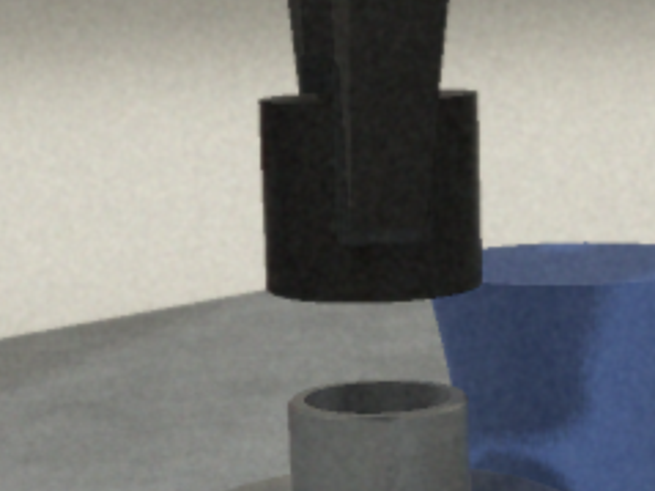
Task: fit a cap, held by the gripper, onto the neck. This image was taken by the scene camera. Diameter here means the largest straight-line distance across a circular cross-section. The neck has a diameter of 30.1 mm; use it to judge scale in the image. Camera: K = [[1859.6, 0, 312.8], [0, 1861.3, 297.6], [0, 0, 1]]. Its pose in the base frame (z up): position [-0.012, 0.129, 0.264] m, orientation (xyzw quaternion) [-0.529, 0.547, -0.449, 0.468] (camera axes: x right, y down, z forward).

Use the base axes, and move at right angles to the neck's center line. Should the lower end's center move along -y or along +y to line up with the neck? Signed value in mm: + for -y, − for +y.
0.0
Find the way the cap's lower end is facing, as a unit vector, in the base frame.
[0.00, 0.00, -1.00]
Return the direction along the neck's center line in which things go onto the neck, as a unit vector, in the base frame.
[0.00, 0.00, -1.00]
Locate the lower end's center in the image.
x=374, y=286
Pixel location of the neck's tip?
x=377, y=397
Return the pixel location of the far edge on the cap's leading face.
x=373, y=270
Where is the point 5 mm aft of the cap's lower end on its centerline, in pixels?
x=373, y=255
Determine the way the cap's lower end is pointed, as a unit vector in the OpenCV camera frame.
[0.04, 0.99, 0.16]
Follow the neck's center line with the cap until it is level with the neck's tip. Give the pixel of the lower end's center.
x=377, y=397
